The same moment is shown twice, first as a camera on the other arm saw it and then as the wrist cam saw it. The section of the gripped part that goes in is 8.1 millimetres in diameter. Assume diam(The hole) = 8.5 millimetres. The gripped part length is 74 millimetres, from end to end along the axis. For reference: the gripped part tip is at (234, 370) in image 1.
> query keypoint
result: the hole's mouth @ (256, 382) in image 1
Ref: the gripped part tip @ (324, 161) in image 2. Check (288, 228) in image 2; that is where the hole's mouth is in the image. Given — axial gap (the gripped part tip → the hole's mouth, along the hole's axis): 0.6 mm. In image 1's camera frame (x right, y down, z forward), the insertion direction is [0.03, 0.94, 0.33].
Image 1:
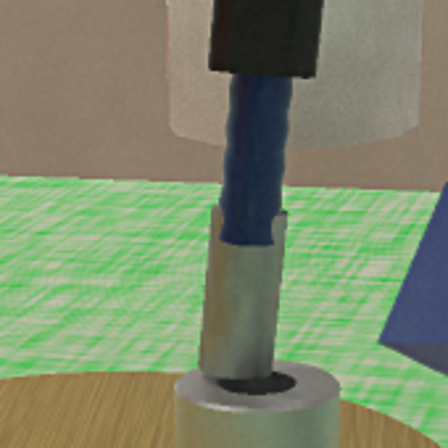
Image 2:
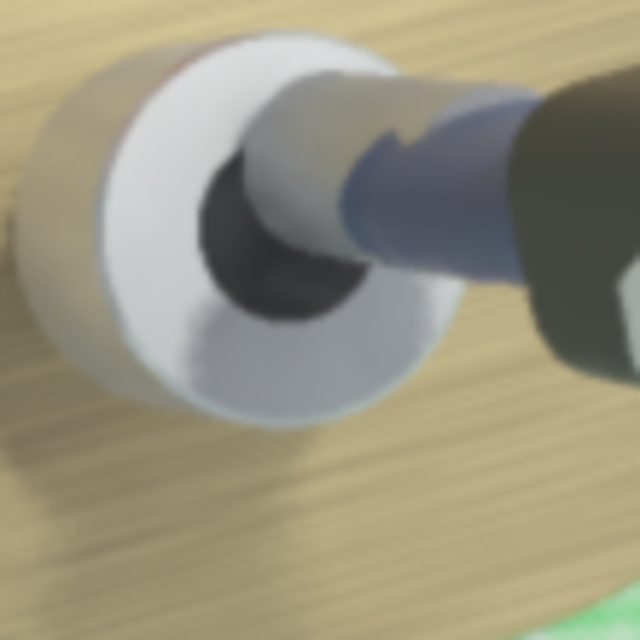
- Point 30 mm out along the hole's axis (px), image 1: (257, 101)
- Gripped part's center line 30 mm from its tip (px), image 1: (260, 90)
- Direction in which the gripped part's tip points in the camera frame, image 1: [-0.07, 0.96, 0.27]
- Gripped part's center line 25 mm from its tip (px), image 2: (587, 197)
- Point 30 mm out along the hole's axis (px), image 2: (536, 230)
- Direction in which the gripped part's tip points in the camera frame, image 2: [-0.32, -0.10, 0.94]
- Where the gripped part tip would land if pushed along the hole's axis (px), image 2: (320, 161)
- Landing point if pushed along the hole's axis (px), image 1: (234, 376)
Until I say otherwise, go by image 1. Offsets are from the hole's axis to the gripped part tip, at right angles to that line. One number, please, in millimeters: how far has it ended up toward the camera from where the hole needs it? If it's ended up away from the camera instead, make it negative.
-2.3 mm
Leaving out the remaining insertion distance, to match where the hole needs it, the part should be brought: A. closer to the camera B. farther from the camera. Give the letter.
A
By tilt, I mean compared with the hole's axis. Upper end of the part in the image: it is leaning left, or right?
right
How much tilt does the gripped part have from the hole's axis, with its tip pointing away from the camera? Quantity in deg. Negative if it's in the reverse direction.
-4
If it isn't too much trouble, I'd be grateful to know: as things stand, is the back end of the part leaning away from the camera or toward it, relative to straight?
Away
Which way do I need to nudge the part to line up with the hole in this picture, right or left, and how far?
Right, 2.4 mm
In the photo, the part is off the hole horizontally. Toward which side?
The left side
